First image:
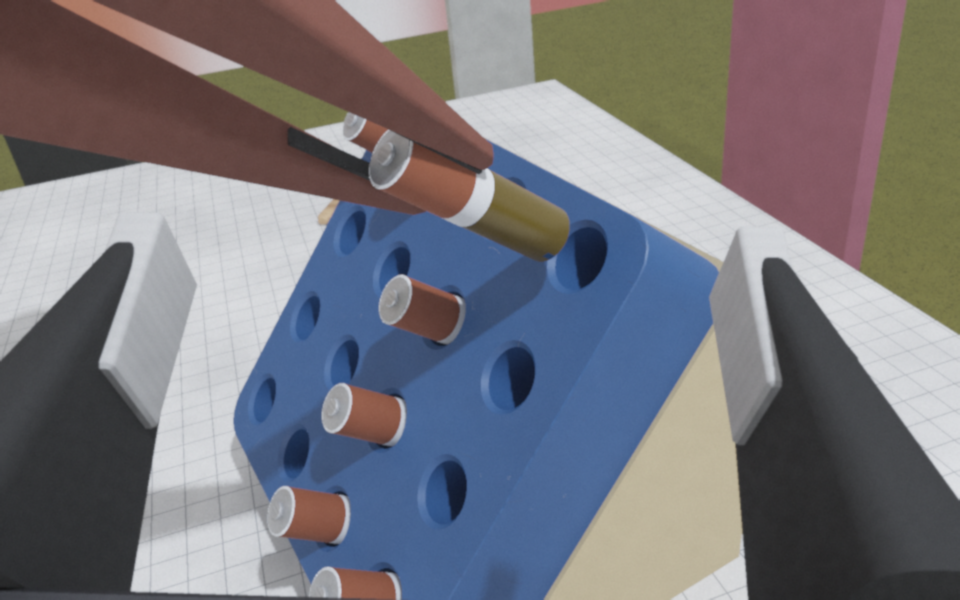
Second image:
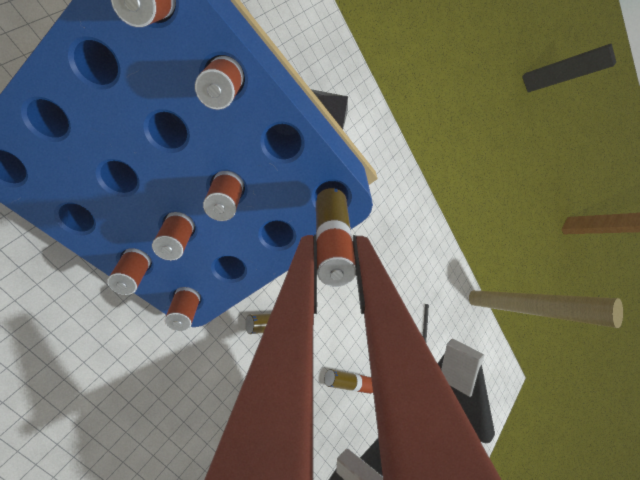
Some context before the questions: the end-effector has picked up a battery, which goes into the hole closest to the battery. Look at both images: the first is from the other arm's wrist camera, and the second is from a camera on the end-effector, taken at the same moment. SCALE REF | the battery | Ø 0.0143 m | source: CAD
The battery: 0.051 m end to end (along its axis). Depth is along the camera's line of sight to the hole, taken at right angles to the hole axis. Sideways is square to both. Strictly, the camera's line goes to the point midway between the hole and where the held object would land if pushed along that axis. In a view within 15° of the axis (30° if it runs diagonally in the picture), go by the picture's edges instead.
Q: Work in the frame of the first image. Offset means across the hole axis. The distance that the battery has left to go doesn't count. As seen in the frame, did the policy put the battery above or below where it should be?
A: Above
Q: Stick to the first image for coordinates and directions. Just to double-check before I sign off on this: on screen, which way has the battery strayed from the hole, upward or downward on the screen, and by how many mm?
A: Upward, 1.6 mm
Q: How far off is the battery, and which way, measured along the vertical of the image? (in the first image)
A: 1.6 mm toward the top
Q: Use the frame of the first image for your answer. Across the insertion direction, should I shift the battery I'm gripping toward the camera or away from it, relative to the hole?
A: I should shift it toward the camera.
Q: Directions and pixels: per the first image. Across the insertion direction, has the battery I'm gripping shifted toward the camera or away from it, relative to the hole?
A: It has shifted away from the camera.
